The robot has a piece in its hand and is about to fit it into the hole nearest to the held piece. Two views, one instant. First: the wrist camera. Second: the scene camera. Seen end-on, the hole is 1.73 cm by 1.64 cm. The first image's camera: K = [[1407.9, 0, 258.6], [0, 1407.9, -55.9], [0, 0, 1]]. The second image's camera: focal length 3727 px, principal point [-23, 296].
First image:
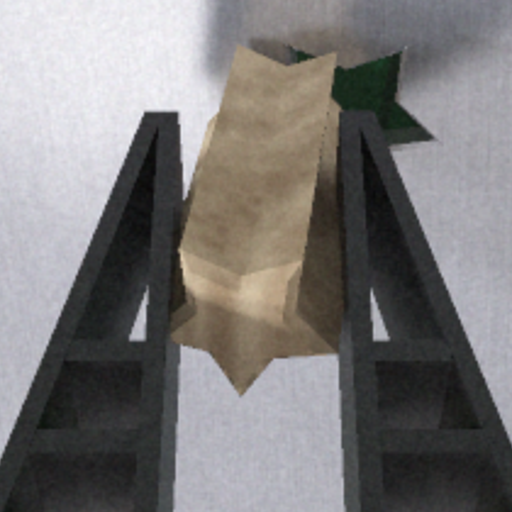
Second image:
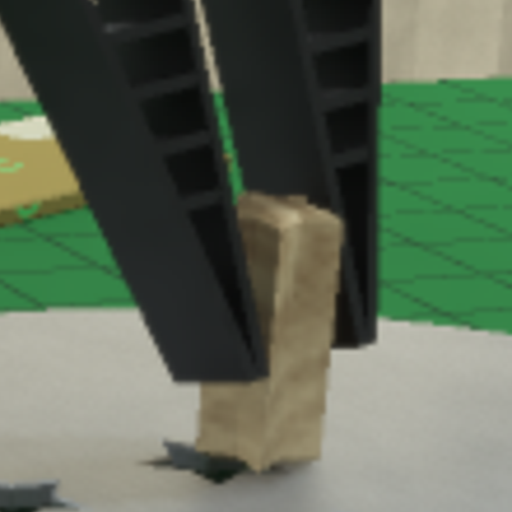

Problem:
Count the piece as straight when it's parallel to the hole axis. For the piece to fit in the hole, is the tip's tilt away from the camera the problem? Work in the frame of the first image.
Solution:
Yes
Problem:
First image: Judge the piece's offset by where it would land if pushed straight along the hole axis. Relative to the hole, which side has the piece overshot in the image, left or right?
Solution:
Left
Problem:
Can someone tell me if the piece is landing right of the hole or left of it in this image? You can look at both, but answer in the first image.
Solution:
It's landing left of it.
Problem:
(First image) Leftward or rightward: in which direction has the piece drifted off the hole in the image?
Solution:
Leftward
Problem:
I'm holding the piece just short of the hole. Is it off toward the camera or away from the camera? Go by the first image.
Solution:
It's off toward the camera.
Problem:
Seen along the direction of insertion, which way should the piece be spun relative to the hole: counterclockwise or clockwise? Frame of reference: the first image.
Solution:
It should be spun counterclockwise.
